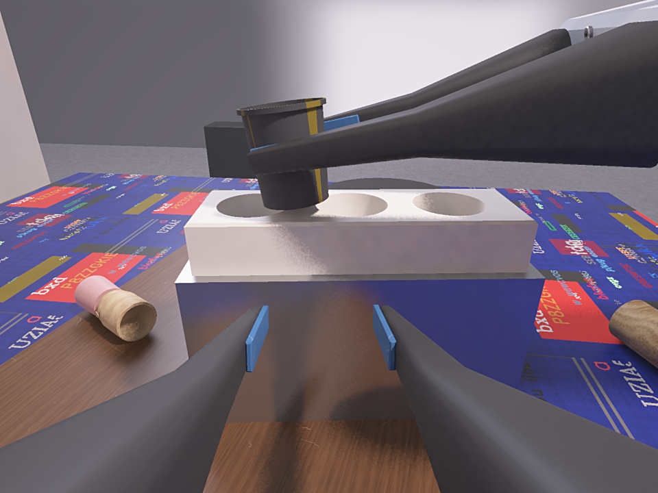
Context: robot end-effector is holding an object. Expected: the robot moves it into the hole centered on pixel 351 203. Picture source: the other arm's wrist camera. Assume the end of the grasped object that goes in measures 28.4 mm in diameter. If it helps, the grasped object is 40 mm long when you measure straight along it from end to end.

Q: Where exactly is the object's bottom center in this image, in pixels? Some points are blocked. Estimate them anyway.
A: (296, 199)

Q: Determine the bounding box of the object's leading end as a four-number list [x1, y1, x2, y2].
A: [263, 190, 328, 210]

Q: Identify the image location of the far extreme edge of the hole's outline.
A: (349, 192)

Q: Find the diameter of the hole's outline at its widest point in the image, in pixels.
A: 72 px

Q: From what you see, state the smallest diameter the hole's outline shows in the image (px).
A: 24 px

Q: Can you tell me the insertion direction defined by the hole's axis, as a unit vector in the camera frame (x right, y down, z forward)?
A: [0.00, 0.90, 0.43]

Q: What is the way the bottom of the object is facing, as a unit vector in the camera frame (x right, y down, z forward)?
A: [0.12, 0.92, 0.38]

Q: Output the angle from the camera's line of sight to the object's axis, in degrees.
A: 75°

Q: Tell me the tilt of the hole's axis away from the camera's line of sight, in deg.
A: 71°

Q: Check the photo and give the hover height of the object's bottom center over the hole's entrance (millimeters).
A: 5 mm

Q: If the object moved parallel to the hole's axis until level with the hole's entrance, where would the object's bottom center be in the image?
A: (296, 209)

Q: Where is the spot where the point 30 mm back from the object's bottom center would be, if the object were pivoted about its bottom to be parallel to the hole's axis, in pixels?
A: (293, 128)

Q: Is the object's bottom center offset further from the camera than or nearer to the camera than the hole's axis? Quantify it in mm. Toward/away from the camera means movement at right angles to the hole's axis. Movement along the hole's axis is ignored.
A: Nearer, 8 mm

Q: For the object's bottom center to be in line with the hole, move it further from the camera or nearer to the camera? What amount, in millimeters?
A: Further, 8 mm

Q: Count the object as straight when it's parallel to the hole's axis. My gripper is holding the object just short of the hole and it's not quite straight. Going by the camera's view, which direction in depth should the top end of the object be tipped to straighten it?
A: Toward the camera

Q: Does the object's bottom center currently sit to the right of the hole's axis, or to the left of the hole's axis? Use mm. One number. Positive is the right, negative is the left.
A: -24

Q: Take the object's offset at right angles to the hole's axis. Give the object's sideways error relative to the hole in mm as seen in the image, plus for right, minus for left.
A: -24 mm

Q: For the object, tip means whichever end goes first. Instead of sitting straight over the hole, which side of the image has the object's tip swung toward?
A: Right

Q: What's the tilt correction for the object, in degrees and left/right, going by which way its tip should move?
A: 7° left
